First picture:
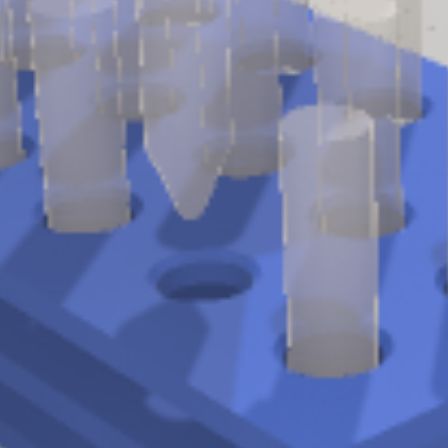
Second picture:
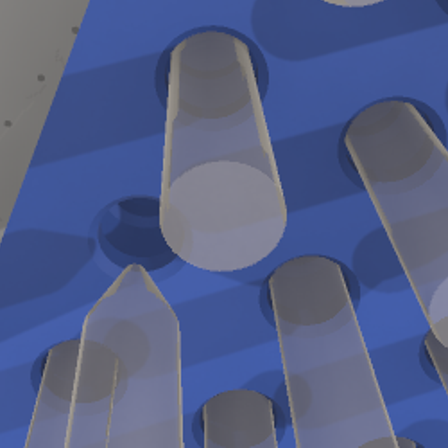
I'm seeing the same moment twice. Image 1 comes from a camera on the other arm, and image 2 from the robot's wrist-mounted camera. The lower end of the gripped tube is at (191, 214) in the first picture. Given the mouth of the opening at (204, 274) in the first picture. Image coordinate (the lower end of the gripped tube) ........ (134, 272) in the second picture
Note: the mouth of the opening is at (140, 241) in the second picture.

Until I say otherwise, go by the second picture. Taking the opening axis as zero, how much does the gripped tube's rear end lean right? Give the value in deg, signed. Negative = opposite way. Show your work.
Tip at (134, 272)
20 mm back along its center line: (127, 390)
If it were straight, that would be at (120, 391)
The difference has a component of 6.6 px right
At about 8.74 px/mm, that's 6.6 / 8.74 = 0.8 mm
Its rear end leans asin(0.8 / 20) = 2° that way, so its tip points left
=> 2
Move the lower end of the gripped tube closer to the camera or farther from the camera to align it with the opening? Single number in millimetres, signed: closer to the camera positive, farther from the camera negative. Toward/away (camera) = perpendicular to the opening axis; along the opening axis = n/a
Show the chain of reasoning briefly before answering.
The second picture: tip at (134, 272), opening at (140, 241)
The first picture: tip at (191, 214), opening at (204, 274)
Let g be the gap along the axis, d the offset away from the second picture's camera, and s the offset to the right in the second picture
s ≈ -0.3 mm
In the second picture it looks 4.4 mm out along the axis: 0.6 g + 0.8 d = 4.4
In the first picture it looks 8.7 mm out along the axis: 0.89 g - 0.29 d + 0.35 s = 8.7
Solving: g = 9.4 mm, d = -1.5 mm
=> -1.5
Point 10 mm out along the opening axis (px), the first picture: (200, 212)
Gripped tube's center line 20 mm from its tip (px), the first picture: (185, 83)
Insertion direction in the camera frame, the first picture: [-0.03, 0.90, 0.44]
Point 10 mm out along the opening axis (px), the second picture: (135, 285)
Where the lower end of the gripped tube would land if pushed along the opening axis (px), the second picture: (139, 232)
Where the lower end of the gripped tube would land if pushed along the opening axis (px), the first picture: (194, 272)
